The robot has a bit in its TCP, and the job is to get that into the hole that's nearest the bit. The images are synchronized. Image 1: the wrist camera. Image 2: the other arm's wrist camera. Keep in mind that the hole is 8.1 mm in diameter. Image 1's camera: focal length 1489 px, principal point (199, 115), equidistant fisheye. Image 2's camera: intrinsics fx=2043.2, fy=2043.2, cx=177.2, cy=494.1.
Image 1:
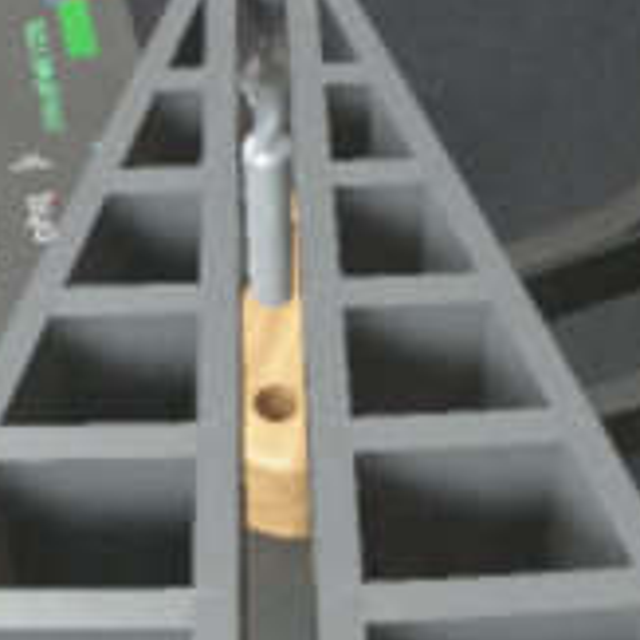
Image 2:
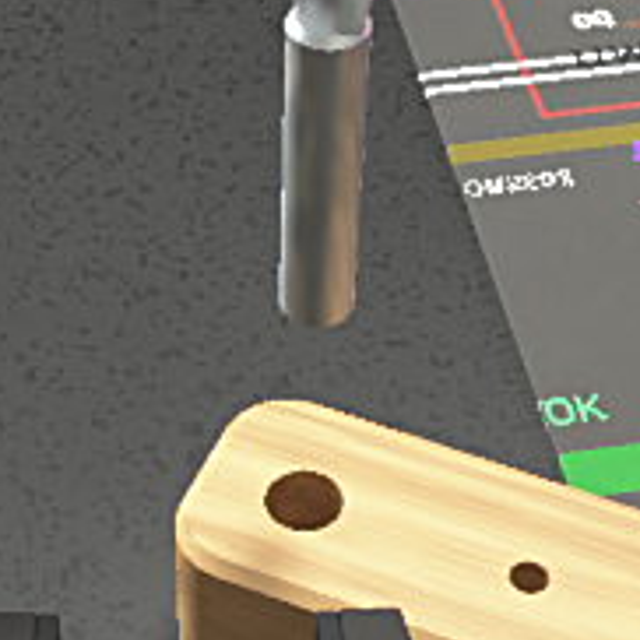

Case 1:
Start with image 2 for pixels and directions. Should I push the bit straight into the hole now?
Yes. It's lined up and straight, so slide it straight in.

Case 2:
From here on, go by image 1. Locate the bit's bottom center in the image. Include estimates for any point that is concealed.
(273, 294)

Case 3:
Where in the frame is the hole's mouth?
(276, 402)

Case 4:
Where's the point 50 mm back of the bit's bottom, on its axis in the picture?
(263, 42)

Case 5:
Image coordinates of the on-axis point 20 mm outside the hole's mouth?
(273, 327)

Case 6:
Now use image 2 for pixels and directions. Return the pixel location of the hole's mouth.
(304, 500)

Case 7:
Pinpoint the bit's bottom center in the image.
(316, 306)

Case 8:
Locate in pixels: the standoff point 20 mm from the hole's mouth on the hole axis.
(309, 363)

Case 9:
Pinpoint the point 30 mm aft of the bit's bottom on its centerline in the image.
(328, 36)

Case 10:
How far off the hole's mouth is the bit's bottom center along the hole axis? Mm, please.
27.5 mm

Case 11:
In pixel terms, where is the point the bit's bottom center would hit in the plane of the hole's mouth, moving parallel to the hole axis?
(308, 501)

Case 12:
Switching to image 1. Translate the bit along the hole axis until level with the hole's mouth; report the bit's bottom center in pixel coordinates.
(277, 401)
